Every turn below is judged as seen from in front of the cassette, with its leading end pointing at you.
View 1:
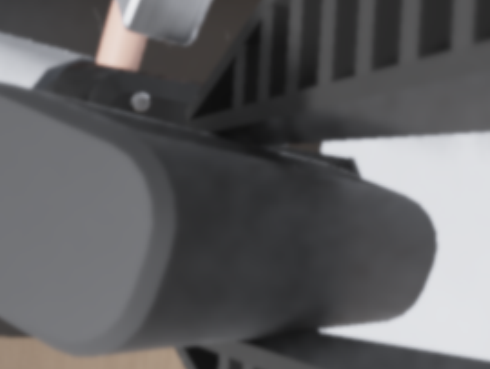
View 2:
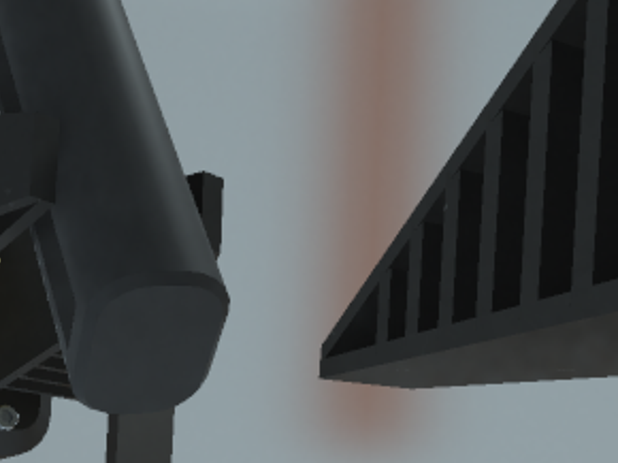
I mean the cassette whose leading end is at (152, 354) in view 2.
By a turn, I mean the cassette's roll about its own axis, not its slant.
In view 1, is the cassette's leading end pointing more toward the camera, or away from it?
Away
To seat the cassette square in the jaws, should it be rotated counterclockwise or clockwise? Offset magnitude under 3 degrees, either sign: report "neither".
Clockwise
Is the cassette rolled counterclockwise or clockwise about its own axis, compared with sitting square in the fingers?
Counterclockwise
